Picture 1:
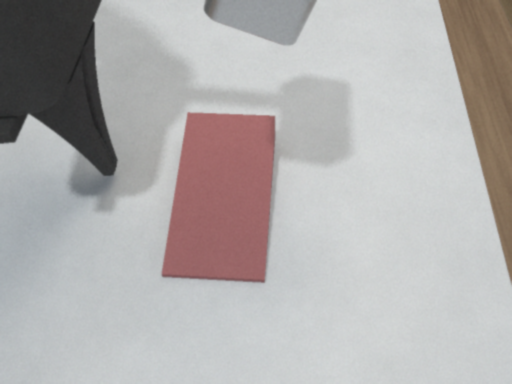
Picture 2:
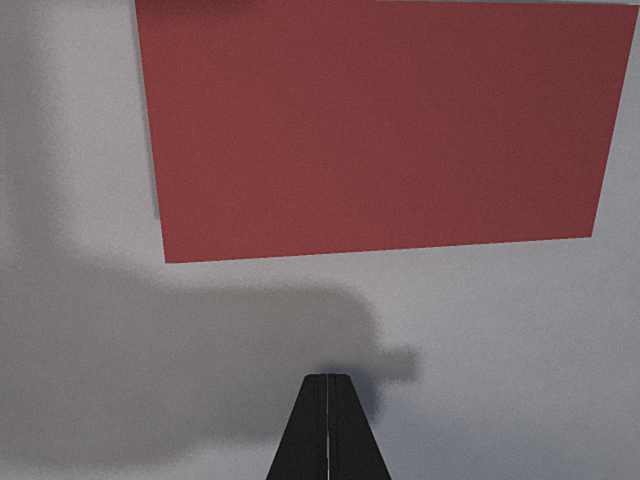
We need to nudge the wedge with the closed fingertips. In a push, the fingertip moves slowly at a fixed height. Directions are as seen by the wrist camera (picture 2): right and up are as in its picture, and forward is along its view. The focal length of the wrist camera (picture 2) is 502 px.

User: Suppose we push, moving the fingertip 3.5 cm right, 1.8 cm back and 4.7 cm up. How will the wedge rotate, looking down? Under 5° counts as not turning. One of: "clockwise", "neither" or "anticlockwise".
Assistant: anticlockwise

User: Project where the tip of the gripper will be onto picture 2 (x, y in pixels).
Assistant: (476, 201)

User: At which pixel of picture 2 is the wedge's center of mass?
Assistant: (340, 132)

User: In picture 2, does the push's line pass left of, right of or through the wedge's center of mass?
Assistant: Right of it
